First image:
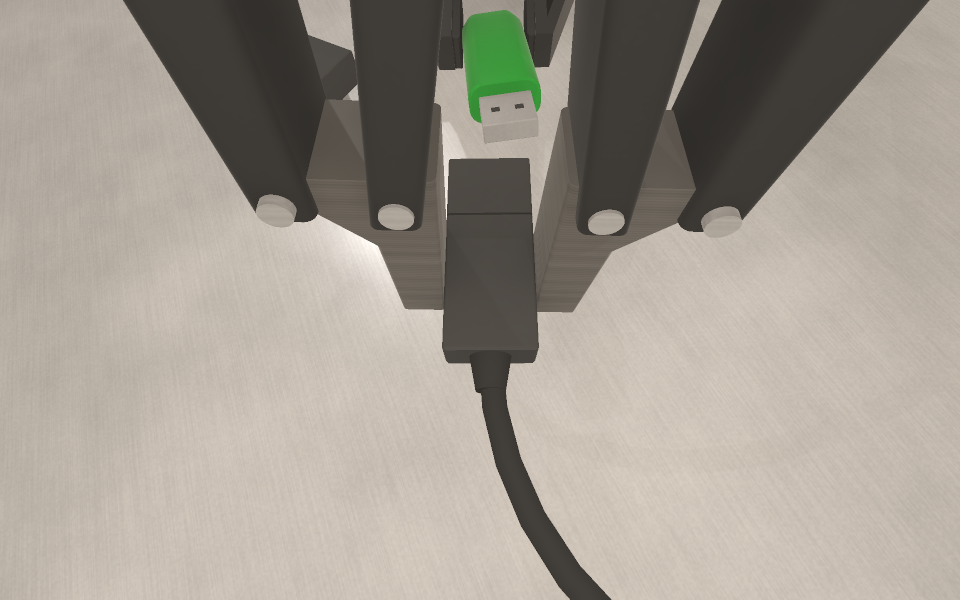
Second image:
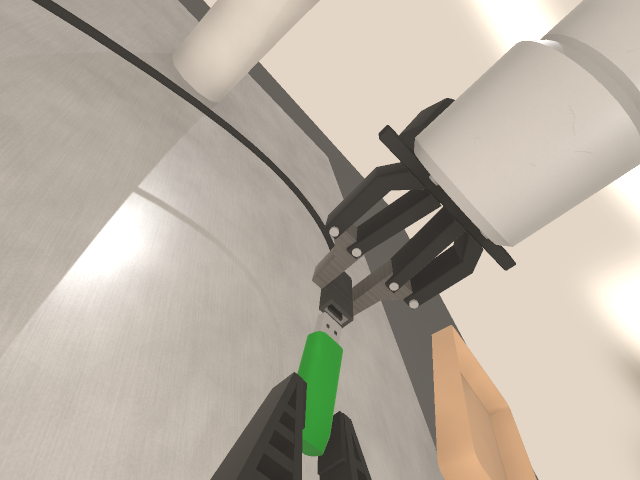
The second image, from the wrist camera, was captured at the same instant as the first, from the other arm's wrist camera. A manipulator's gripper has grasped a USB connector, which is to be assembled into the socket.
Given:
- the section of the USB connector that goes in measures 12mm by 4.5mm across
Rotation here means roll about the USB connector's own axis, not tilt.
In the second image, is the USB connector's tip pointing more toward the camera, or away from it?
Away

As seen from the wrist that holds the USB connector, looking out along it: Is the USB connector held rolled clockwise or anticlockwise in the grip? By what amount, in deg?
Clockwise, 4 deg

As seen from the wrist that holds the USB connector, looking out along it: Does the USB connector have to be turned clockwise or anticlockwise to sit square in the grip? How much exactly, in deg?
Anticlockwise, 4 deg

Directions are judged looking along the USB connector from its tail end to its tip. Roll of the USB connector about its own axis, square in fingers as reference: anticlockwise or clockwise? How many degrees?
Clockwise, 4 deg
